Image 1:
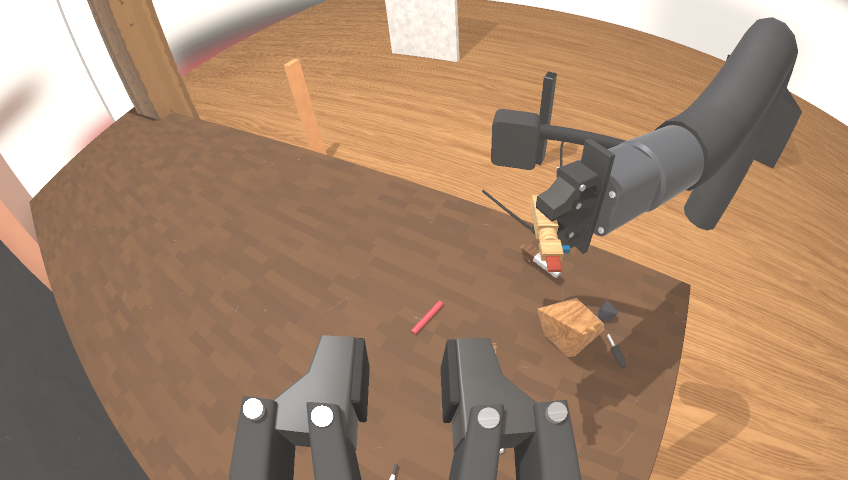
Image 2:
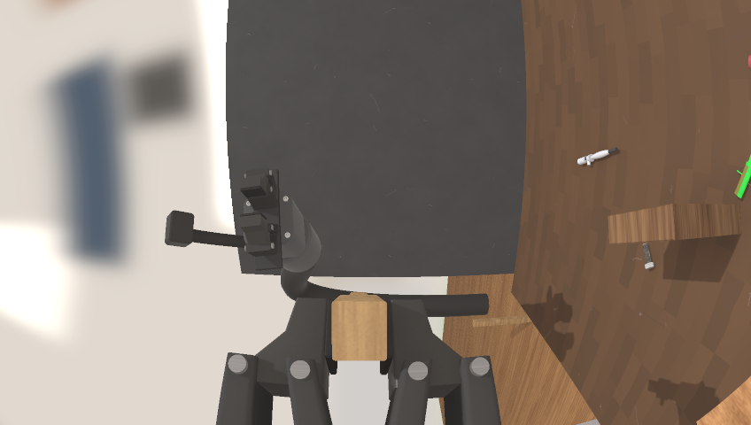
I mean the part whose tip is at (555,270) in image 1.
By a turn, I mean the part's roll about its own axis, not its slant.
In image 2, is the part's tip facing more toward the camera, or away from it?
Away
